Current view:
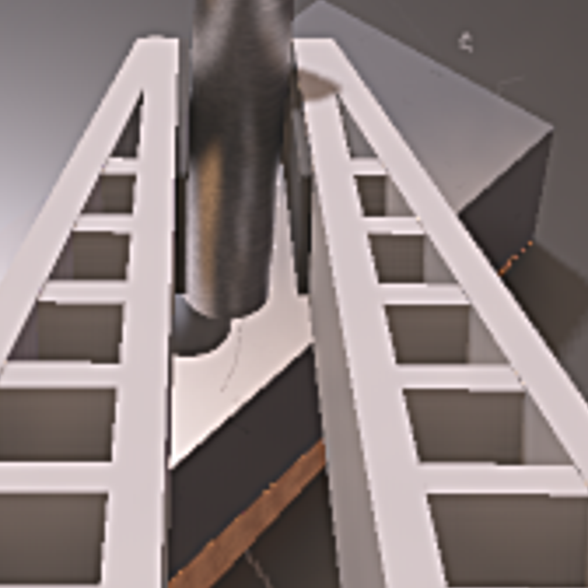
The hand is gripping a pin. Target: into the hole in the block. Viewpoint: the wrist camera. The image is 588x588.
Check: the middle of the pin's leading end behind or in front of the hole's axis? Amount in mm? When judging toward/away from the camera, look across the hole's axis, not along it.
8.5 mm in front

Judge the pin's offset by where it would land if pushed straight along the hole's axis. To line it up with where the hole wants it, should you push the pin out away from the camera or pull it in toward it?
Push out

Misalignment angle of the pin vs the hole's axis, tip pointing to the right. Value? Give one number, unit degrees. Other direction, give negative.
-1

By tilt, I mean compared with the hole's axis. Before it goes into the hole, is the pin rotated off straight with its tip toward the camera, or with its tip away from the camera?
It's rotated with its tip toward the camera.

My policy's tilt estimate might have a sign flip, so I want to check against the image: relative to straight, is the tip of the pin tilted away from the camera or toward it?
The tip is tilted toward the camera.

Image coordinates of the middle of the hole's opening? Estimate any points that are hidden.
(187, 322)

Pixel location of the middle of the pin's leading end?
(225, 286)

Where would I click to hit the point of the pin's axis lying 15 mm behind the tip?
(234, 151)

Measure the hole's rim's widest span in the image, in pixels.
88

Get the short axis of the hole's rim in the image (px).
67

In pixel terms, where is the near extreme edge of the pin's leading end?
(225, 319)

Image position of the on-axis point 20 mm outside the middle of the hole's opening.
(190, 164)

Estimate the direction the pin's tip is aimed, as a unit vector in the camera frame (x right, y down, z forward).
[-0.04, 0.79, 0.61]

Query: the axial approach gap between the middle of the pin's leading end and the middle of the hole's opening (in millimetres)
14.2

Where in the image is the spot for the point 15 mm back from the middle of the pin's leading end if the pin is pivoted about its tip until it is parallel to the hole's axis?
(230, 155)

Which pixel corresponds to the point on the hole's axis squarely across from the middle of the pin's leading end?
(189, 212)

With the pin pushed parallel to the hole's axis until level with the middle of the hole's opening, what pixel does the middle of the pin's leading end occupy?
(221, 397)
